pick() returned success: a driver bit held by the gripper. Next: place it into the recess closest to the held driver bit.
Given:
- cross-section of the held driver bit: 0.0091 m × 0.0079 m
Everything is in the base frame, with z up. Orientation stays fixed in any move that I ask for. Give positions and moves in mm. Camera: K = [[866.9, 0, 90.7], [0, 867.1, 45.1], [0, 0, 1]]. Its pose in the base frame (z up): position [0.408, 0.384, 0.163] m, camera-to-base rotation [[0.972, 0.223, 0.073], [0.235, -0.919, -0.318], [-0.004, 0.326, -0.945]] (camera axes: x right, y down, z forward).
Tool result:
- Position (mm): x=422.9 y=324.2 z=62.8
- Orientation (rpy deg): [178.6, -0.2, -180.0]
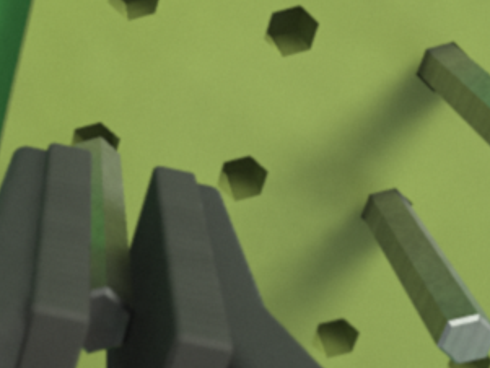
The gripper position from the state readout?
x=422.9 y=324.2 z=62.8
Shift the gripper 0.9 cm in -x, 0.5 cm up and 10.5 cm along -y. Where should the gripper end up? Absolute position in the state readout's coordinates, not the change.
x=413.9 y=219.2 z=67.8
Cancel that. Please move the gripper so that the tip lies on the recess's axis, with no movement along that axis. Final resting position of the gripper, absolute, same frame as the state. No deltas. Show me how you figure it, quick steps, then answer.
Now at x=422.9 y=324.2 z=62.8
Move by x=0.7 y=-3.0 z=0.0
x: 422.9 + 0.7 = 423.6
y: 324.2 - 3.0 = 321.2
z: 62.8 + 0.0 = 62.8
Final answer: x=423.6 y=321.2 z=62.8
